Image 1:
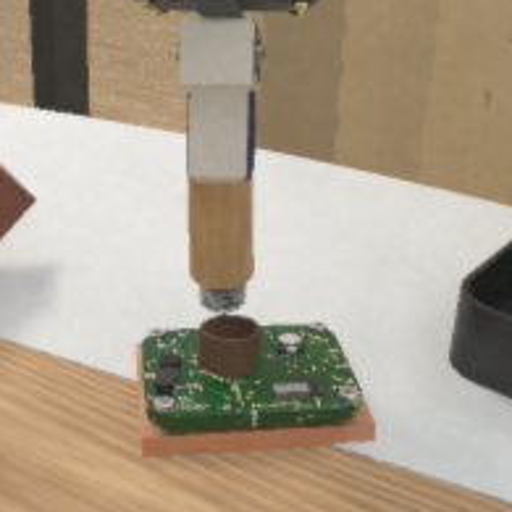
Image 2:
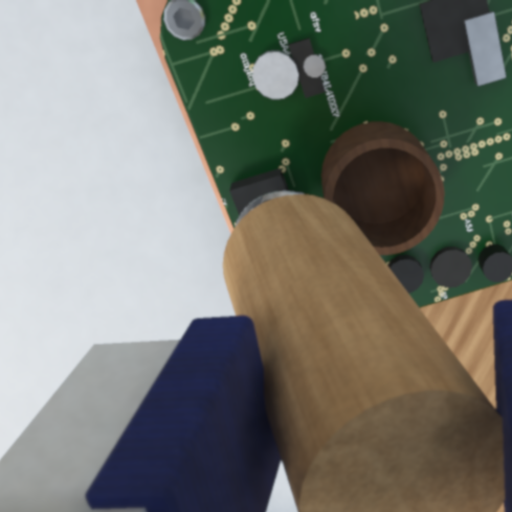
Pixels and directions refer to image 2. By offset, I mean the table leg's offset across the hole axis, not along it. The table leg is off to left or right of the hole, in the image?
Left
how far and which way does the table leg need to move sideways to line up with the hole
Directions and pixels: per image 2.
17.1 mm right
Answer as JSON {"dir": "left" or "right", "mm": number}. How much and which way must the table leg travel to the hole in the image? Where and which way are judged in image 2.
{"dir": "right", "mm": 17.1}
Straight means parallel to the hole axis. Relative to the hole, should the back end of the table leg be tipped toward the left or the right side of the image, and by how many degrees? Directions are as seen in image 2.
Toward the left side, 11 degrees
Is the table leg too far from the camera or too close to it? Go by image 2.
Too far from the camera, by 3.2 mm.
